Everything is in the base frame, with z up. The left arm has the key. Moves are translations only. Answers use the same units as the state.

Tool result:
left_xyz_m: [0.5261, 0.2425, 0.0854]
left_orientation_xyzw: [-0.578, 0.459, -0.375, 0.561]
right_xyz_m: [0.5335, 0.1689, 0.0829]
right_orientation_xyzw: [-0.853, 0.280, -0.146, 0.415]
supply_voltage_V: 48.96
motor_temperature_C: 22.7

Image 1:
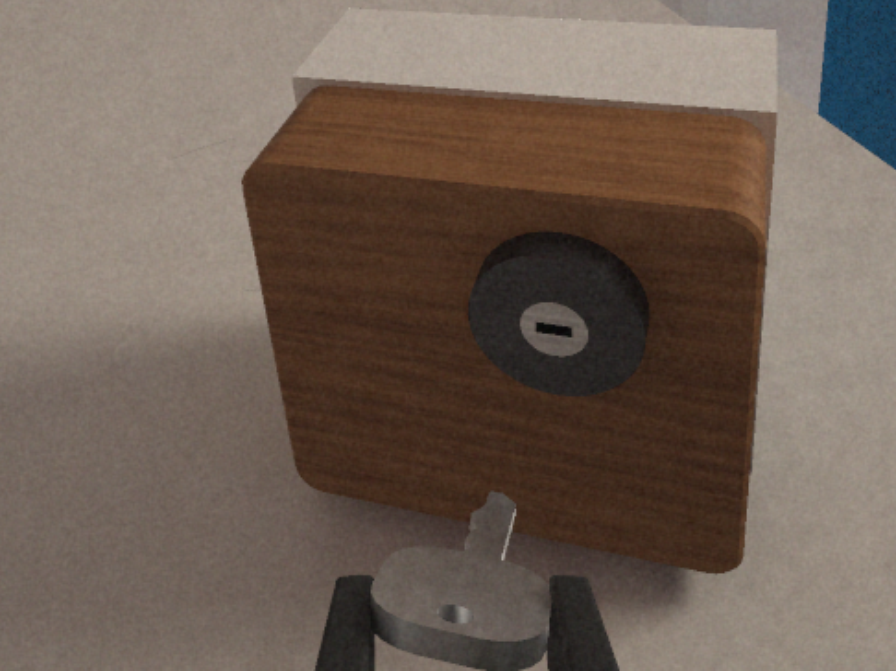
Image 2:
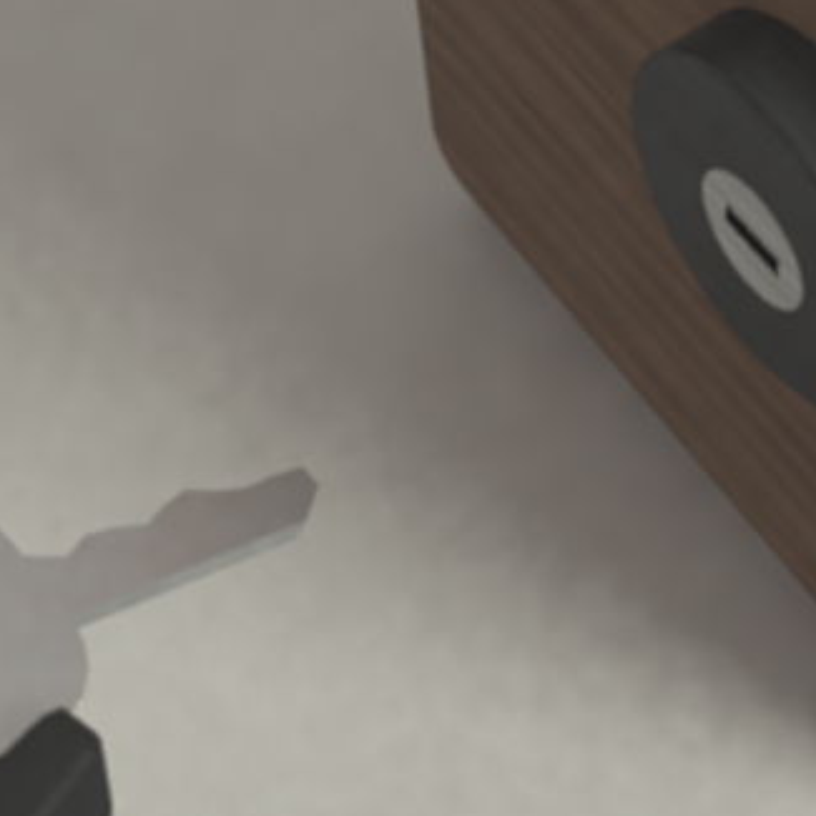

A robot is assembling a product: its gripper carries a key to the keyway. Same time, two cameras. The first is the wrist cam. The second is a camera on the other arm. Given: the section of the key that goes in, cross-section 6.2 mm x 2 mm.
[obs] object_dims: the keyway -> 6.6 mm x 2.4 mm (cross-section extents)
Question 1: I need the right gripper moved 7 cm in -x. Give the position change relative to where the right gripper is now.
[-0.0700, 0.0000, 0.0000]
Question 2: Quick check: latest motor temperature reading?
22.7 C
